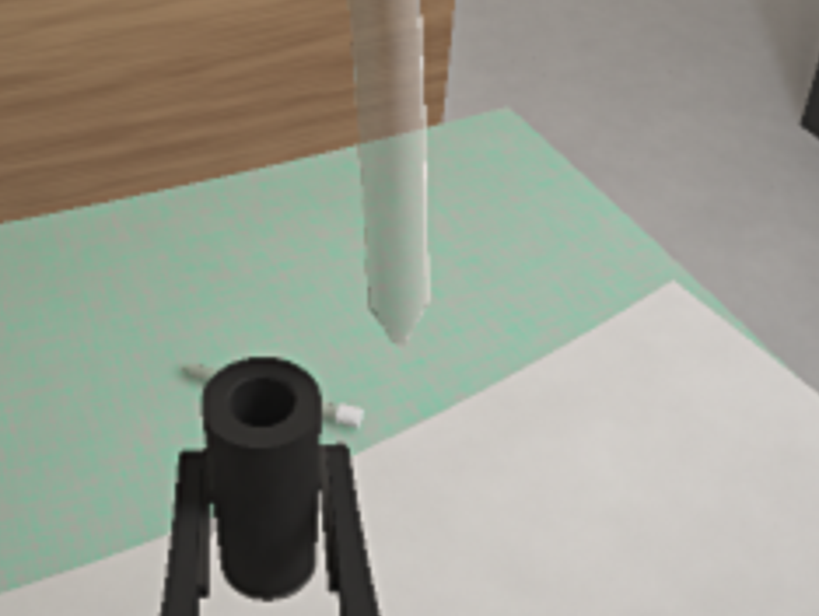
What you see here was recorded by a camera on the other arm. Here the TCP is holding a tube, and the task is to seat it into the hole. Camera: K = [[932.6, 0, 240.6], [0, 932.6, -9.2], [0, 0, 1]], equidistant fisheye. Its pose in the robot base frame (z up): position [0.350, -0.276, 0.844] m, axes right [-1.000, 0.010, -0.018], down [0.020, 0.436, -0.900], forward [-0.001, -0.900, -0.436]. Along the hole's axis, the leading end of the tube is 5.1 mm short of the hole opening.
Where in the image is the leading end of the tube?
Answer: (399, 340)
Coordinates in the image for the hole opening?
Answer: (261, 400)
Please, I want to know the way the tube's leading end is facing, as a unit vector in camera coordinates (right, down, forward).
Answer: [0.11, 0.93, 0.34]
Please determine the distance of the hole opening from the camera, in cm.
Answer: 13.3 cm
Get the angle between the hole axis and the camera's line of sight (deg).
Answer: 39°
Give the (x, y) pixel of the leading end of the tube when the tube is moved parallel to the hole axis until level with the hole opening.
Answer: (396, 364)
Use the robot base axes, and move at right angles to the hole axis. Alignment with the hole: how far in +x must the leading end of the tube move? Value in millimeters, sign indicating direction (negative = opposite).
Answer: 20
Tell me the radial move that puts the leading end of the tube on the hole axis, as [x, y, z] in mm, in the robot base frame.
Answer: [19.6, 5.3, -0.5]
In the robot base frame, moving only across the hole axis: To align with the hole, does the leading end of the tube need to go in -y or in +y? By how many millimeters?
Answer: +y, 5 mm
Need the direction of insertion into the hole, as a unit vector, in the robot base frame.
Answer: [-0.02, 0.00, -1.00]
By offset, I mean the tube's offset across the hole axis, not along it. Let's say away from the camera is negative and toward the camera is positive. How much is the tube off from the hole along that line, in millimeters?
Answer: -7 mm
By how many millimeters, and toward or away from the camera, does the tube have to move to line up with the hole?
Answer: 7 mm toward the camera.
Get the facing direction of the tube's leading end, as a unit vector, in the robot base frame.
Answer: [-0.09, 0.10, -0.99]
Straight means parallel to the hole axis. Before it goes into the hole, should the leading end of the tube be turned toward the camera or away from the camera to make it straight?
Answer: away
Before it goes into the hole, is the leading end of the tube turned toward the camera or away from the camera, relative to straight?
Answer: toward
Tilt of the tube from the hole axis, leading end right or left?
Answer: right
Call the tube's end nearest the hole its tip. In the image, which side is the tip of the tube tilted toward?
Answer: Right
